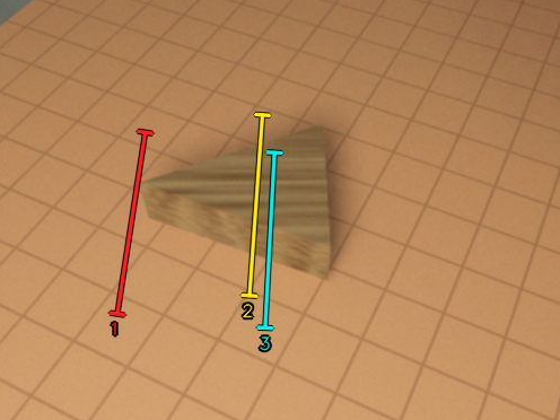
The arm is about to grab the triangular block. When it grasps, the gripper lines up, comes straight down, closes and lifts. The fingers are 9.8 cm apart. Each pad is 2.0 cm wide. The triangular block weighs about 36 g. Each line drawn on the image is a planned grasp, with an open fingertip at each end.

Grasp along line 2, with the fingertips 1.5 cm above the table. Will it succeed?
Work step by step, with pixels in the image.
Open fingertips: (249, 295) and (262, 114)
Way in: clear.
The fingers overlap it by 0.8 cm from their tips.
Width at the pads: 5.0 cm
Once gripped, the pads press on it about 25° from head-on.
Weight: about 36 g
Center of mass: (265, 199), 0.3 cm horizontally from the middle of where it's gripped
The pads can hold that.
Answer: Yes.
